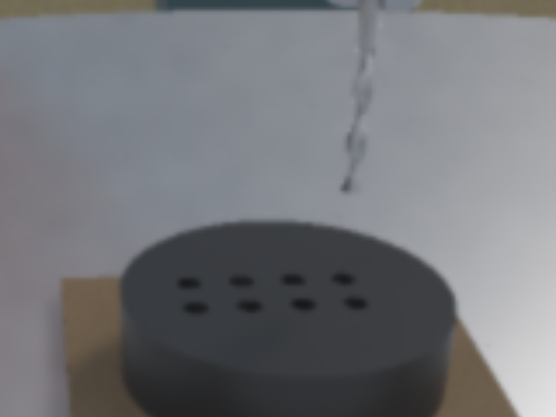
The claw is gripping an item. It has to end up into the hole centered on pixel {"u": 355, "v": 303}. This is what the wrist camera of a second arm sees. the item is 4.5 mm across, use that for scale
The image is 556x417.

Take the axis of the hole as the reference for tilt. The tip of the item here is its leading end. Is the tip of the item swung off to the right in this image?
No.
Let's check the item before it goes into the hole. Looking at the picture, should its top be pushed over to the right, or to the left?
Left
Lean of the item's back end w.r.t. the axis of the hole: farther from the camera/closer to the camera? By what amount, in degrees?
farther, 1 degree
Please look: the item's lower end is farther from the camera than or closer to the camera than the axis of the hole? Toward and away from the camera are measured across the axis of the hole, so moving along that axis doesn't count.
farther
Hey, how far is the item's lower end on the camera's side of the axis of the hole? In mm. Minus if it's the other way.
-8.2
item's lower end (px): (350, 191)
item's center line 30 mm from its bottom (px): (365, 54)
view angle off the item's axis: 69 degrees
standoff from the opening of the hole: 22.0 mm
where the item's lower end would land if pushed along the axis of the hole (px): (342, 284)
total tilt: 2 degrees
